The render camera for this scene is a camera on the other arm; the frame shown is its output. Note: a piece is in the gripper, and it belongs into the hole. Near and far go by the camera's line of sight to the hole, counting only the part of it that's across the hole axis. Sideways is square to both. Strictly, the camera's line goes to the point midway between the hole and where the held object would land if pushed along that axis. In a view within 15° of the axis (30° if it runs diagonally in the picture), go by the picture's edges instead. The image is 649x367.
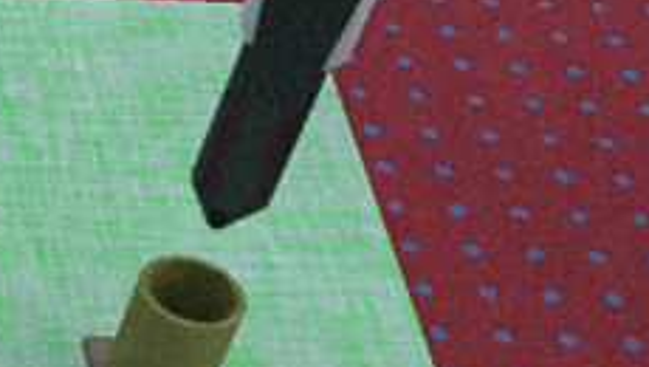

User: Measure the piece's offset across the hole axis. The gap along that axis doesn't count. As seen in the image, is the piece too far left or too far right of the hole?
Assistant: Too far left
